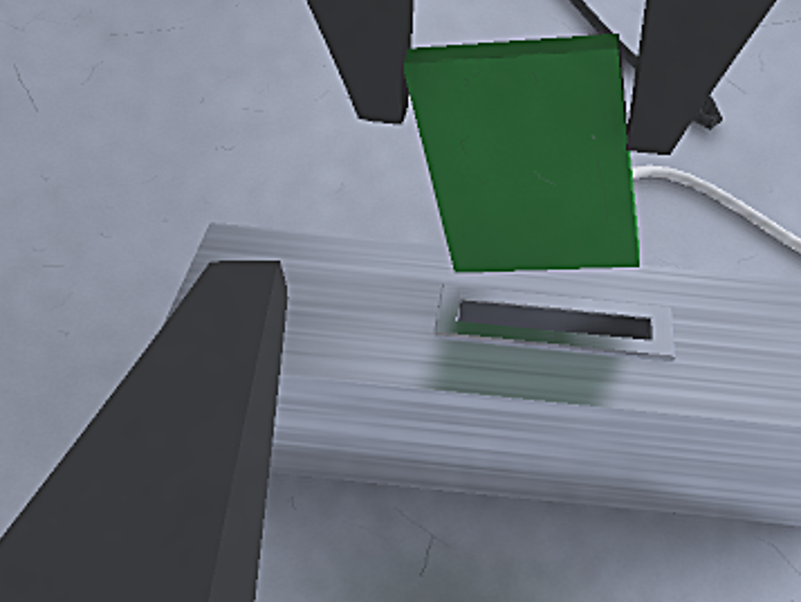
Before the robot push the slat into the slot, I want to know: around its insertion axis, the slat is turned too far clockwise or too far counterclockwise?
Too far clockwise
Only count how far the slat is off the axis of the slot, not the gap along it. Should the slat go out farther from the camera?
No
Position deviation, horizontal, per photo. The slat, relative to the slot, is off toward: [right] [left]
Left
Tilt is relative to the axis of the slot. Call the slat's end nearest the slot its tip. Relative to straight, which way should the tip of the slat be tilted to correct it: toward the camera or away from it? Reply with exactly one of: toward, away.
toward
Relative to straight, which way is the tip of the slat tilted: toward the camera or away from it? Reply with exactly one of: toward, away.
away
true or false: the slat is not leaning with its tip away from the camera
false
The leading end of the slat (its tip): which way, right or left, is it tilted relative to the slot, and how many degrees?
Right, 12°
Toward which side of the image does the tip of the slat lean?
Right
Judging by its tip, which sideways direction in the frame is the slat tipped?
Right
